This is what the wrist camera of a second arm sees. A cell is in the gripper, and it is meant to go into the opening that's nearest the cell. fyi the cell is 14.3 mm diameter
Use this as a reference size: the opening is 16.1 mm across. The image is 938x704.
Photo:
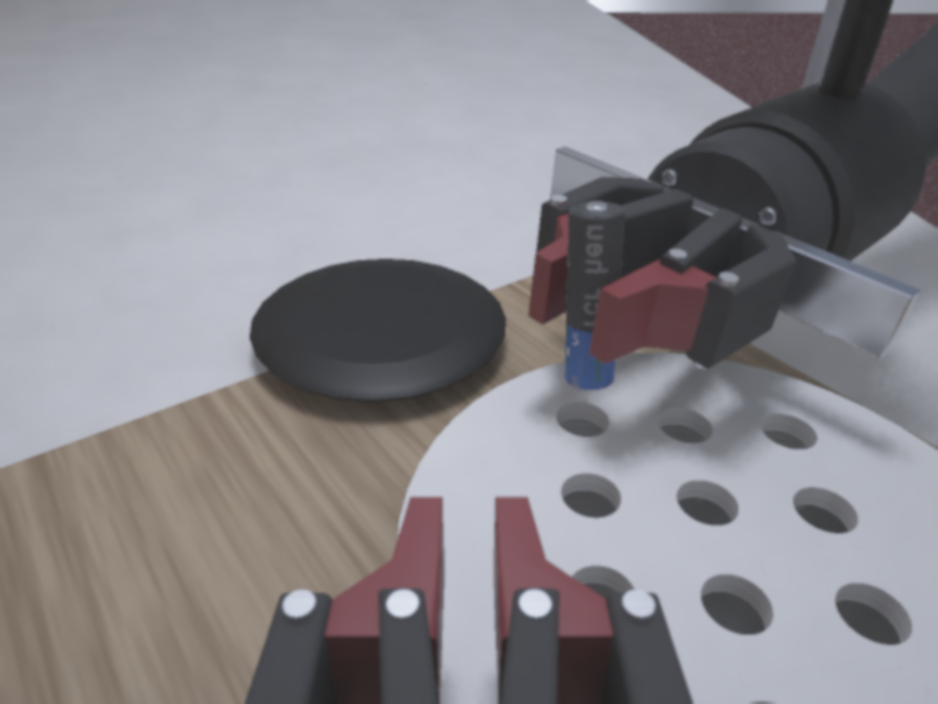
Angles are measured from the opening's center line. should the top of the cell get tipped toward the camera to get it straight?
yes

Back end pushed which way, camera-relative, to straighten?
Toward the camera.

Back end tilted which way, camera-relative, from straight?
Away from the camera.

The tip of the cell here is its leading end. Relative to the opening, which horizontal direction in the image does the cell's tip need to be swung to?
Left

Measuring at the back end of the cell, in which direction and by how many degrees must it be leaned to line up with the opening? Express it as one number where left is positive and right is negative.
-6°
